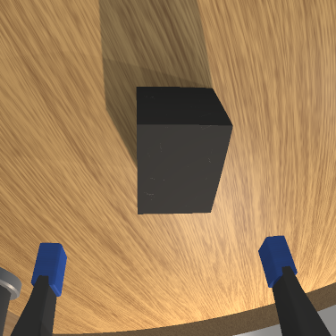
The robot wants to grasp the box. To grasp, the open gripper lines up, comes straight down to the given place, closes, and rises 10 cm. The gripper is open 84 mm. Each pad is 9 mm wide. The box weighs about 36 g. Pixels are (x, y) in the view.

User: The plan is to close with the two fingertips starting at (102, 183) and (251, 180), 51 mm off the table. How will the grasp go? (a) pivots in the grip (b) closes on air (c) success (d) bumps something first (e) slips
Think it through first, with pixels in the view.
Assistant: Way in: clear.
Between the pads: nothing. They close 6 mm short of it.
Answer: b
